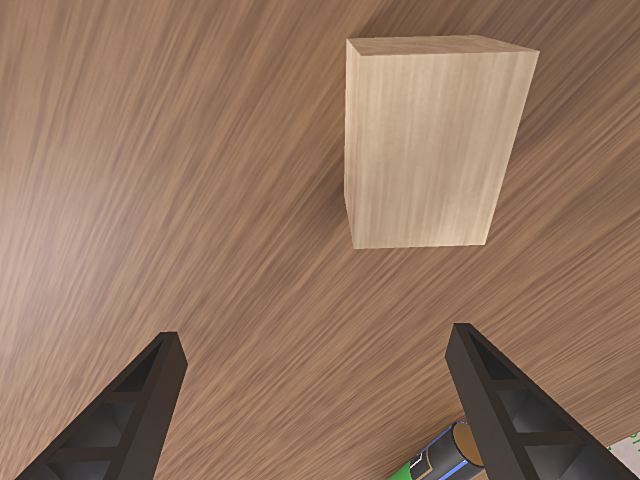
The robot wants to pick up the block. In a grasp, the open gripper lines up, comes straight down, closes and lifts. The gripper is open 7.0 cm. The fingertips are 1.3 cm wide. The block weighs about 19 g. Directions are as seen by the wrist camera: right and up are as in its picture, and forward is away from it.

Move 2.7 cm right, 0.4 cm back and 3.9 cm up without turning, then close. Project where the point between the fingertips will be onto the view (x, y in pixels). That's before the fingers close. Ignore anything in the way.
(424, 194)

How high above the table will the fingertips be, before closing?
1.3 cm

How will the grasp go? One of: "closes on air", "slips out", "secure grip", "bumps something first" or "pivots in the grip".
secure grip

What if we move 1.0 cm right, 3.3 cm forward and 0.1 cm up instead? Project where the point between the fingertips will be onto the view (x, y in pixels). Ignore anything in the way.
(344, 315)

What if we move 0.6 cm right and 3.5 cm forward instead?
(335, 316)
